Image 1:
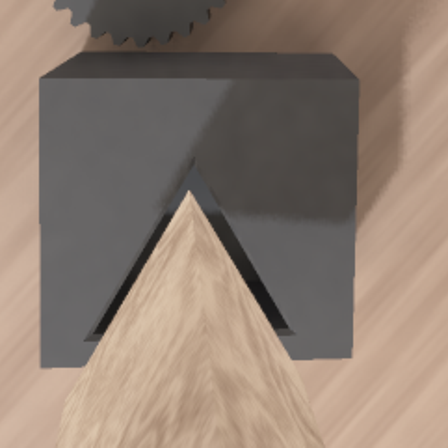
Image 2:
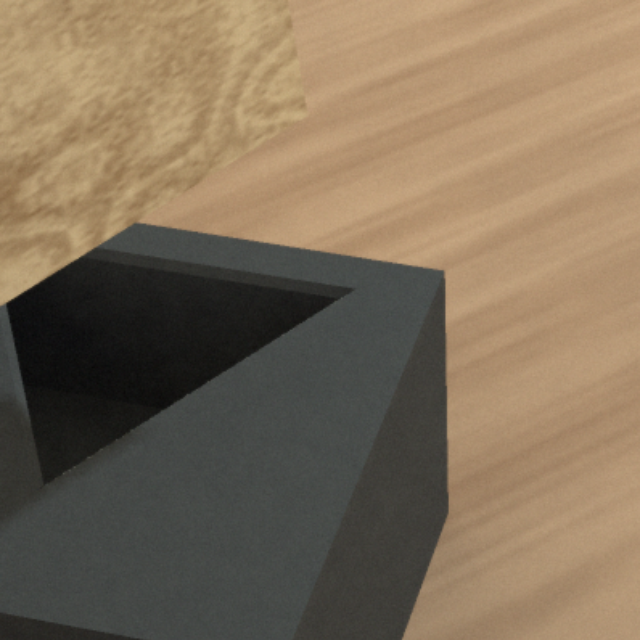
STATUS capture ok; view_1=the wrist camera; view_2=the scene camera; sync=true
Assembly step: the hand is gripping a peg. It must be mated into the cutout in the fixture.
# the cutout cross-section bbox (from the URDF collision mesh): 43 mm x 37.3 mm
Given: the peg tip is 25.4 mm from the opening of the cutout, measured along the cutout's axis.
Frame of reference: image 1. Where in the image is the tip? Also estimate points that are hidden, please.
[188, 323]

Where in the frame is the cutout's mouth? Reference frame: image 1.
[192, 278]

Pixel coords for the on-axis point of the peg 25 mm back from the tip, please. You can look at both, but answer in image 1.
[194, 417]

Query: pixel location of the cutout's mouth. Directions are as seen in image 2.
[126, 330]

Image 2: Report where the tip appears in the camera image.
[81, 169]

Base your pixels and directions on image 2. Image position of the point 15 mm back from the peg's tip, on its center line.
[50, 46]

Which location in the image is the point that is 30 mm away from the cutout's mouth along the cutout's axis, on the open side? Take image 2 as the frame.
[96, 112]

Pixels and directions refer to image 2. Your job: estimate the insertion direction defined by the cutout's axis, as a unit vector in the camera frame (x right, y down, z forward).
[-0.01, 0.75, 0.67]

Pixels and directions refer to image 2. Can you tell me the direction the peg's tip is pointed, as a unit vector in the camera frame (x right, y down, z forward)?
[0.09, 0.76, 0.64]

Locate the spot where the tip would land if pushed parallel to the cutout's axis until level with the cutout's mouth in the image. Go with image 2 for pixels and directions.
[108, 352]

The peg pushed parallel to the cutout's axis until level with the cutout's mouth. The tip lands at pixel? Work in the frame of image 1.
[195, 260]

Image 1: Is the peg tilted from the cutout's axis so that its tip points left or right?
left

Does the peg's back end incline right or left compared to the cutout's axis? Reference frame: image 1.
right

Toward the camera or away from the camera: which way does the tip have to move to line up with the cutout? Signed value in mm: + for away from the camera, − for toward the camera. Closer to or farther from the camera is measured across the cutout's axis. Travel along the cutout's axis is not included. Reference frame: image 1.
4.1

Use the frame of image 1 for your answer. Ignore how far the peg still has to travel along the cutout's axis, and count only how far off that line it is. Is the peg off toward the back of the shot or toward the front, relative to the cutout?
Toward the front

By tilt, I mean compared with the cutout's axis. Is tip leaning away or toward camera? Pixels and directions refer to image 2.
toward

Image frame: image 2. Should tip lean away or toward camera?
away
